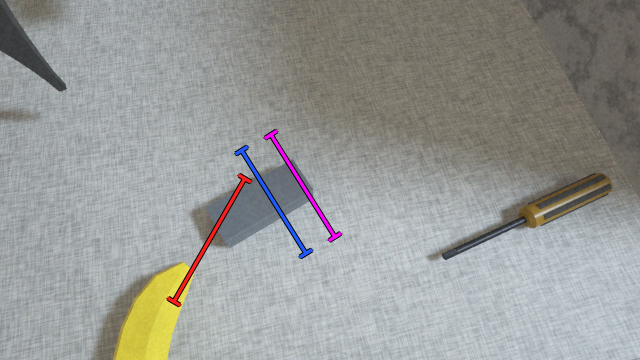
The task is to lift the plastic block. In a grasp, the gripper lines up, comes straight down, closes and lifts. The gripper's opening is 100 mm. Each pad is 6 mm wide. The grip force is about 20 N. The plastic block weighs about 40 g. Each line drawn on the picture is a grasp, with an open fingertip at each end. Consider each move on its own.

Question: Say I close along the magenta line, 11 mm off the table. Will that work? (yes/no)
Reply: yes

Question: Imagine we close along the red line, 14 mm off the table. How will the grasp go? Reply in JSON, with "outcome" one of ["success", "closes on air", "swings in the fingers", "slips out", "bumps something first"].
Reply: {"outcome": "bumps something first"}
